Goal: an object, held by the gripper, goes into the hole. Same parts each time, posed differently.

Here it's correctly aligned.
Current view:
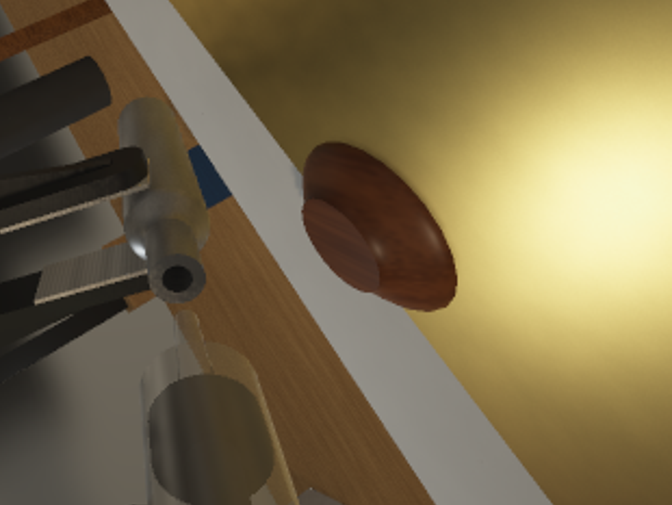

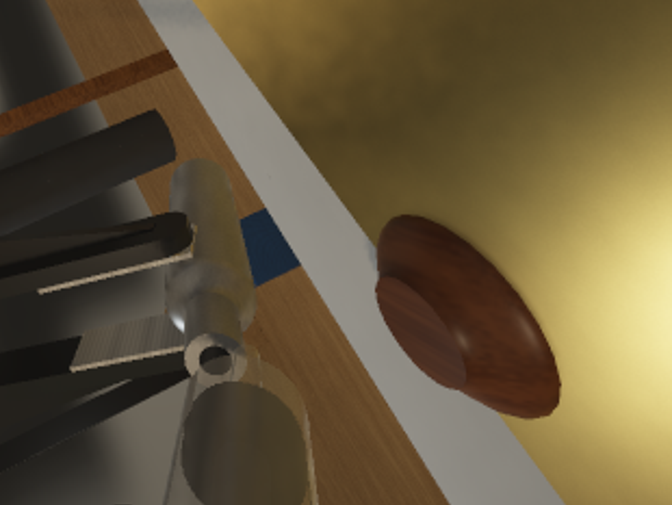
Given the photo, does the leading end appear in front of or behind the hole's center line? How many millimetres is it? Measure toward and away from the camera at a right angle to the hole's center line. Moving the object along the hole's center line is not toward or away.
in front, 3.1 mm
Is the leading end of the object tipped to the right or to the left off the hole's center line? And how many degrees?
right, 6.9 deg
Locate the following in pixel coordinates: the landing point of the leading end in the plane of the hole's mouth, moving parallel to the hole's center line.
(245, 344)

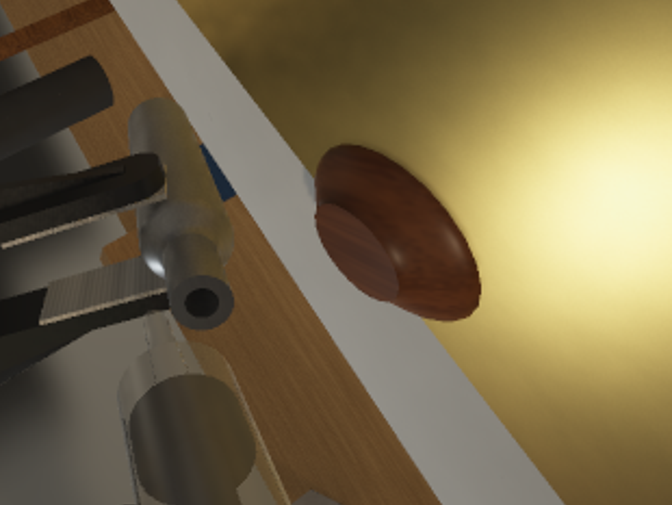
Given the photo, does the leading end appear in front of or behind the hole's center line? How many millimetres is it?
behind, 1.7 mm
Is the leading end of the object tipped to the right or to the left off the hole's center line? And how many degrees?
left, 7.0 deg
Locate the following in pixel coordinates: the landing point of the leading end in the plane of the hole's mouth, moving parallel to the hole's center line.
(154, 318)

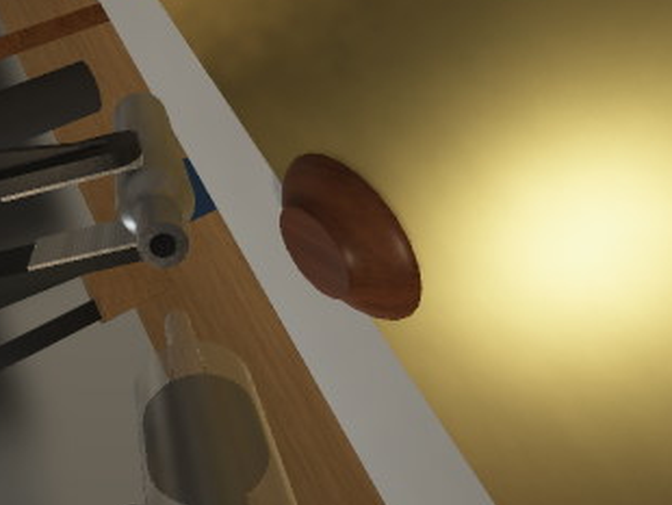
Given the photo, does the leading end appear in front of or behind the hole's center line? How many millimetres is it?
0.0 mm
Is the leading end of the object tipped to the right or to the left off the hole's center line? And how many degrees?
left, 1.7 deg
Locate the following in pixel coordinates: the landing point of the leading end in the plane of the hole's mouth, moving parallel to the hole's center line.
(163, 245)

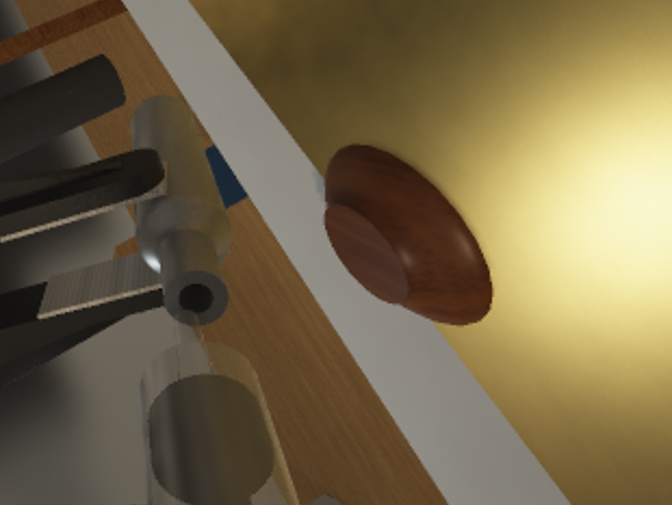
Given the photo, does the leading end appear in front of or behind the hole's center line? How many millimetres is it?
behind, 4.0 mm
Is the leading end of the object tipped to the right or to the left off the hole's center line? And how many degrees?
left, 1.5 deg
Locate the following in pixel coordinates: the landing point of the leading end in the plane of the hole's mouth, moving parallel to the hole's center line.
(185, 319)

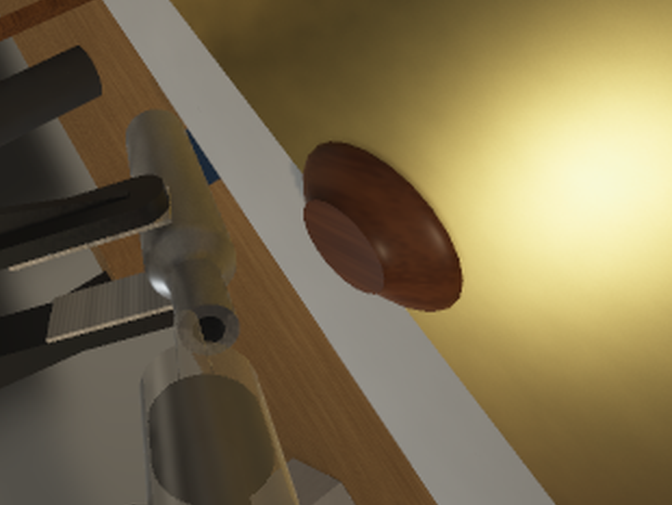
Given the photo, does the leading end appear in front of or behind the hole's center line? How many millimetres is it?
in front, 5.0 mm
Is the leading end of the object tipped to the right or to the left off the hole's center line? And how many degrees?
right, 1.1 deg
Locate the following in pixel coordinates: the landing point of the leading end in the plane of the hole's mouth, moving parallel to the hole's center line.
(183, 312)

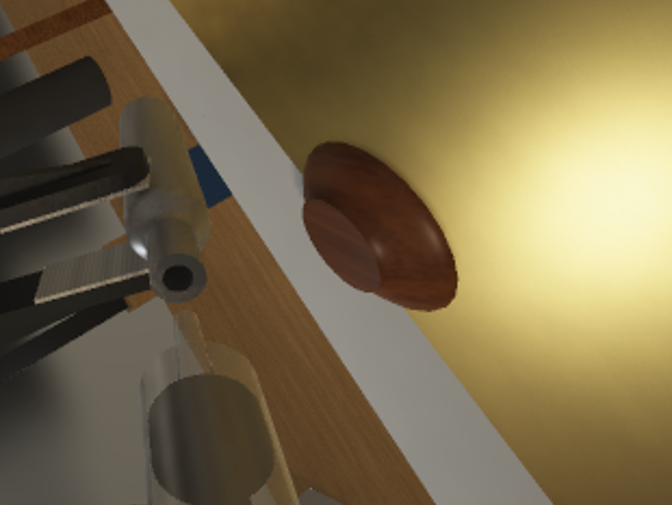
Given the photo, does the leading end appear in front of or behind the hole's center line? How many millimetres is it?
behind, 0.1 mm
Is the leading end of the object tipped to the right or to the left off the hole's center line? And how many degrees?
0.0 deg
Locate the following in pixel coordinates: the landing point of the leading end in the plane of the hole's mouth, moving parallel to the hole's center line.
(177, 279)

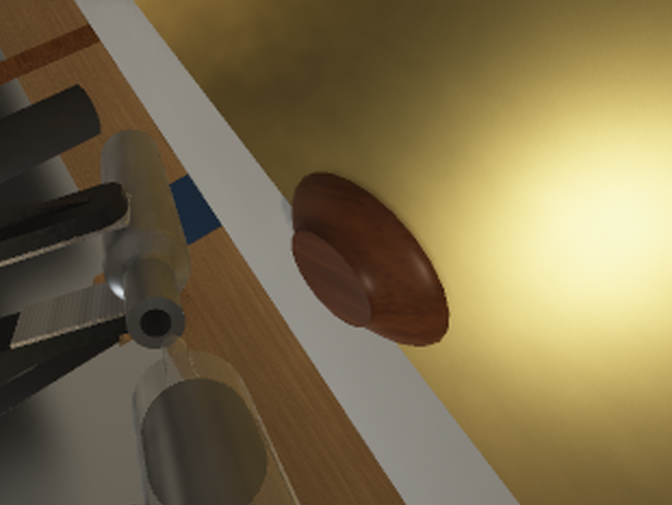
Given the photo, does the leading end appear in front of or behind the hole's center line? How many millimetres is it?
behind, 0.6 mm
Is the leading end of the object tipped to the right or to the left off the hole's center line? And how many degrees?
left, 3.2 deg
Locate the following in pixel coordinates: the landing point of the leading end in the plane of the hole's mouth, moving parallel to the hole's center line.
(168, 323)
